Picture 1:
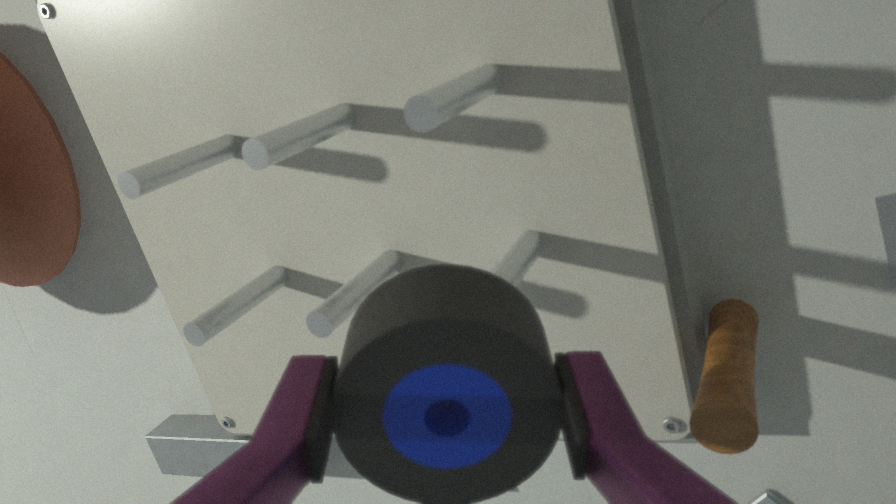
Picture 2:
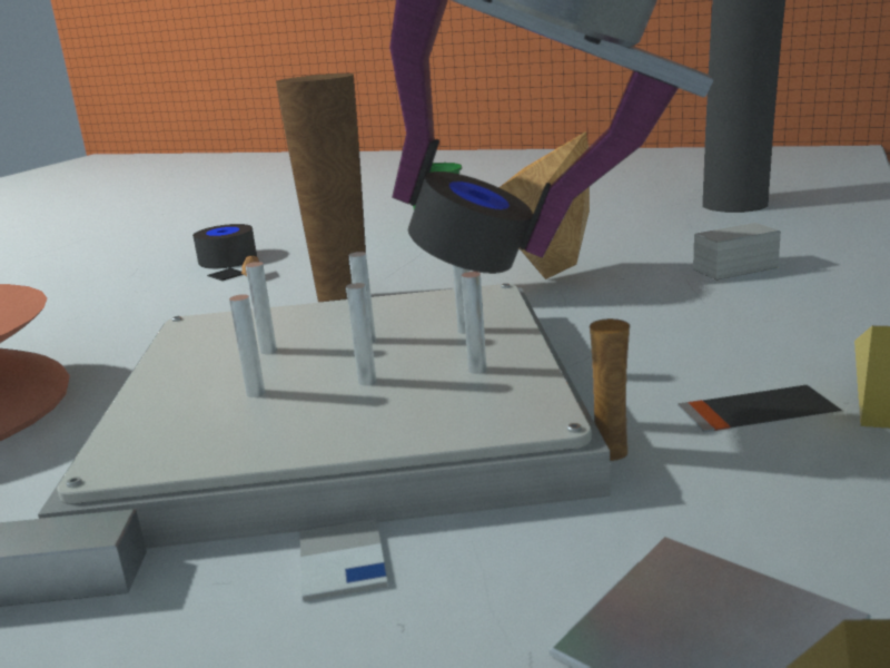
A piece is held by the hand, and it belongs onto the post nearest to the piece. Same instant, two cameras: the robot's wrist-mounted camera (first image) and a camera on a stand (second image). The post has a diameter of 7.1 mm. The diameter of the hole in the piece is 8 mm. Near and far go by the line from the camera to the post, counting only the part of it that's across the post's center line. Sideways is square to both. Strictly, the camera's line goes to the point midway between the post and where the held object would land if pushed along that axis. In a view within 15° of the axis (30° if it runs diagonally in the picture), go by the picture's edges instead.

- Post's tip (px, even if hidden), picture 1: x=478, y=311
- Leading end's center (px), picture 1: x=446, y=352
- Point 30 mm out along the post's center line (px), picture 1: x=416, y=392
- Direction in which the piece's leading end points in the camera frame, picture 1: [0.00, -0.42, 0.91]
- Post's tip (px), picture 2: x=471, y=274
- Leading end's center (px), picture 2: x=459, y=247
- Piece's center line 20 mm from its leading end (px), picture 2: x=478, y=196
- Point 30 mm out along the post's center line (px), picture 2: x=465, y=193
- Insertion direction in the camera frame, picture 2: [0.08, 0.93, 0.37]
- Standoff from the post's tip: 11.2 mm
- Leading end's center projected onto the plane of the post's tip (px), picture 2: x=462, y=277
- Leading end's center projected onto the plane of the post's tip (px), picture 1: x=466, y=325
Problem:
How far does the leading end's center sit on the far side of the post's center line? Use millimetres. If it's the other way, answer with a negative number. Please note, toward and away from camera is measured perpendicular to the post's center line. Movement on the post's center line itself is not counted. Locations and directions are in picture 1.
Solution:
4.6
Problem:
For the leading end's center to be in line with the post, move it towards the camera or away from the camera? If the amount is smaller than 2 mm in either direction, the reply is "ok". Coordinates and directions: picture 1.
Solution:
Towards
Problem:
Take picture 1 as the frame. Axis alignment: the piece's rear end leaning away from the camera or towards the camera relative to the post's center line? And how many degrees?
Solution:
Towards, 13°
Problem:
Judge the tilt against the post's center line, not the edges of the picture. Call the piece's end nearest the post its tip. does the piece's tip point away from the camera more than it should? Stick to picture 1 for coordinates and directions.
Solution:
yes
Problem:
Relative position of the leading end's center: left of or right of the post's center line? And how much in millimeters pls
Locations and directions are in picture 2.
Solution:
Left, 3.3 mm
